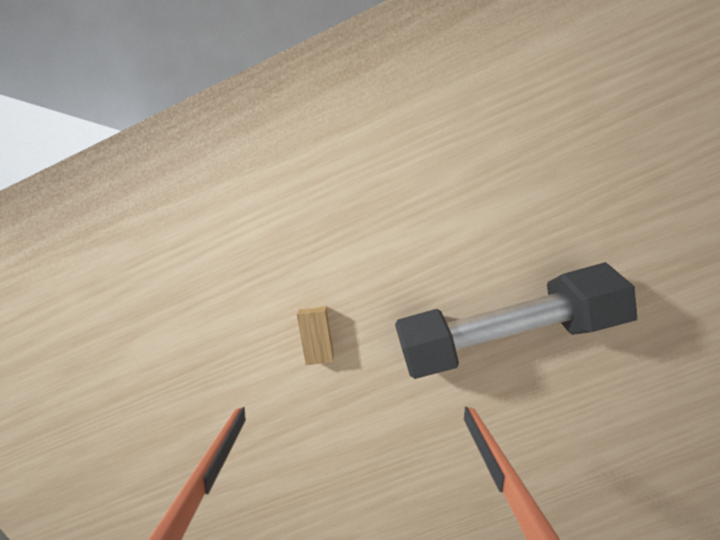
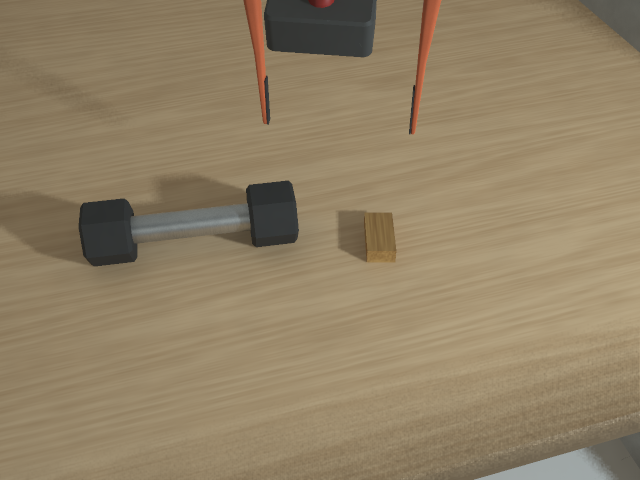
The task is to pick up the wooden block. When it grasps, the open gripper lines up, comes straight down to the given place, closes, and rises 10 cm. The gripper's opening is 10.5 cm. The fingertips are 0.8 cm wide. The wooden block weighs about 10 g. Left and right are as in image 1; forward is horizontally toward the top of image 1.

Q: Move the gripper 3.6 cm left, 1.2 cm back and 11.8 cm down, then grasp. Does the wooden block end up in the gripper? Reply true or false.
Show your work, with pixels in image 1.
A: Open fingertips: [253, 333] and [374, 333]
Their height above the table: 1.8 cm
Way in: clear.
Between the pads: nothing. They close 0.4 cm short of it.
Answer: false

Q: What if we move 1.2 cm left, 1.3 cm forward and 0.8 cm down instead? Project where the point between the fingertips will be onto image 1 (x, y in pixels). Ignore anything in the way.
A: [330, 379]

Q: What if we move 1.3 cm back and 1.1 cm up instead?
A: [355, 456]

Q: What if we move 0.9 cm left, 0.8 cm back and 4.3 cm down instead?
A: [341, 377]

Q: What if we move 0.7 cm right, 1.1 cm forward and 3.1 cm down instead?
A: [367, 358]

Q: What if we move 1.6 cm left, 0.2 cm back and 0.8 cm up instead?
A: [320, 430]

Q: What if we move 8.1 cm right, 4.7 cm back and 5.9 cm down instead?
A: [469, 413]

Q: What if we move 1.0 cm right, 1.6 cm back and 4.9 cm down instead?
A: [371, 383]

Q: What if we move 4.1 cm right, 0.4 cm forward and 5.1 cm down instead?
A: [419, 353]
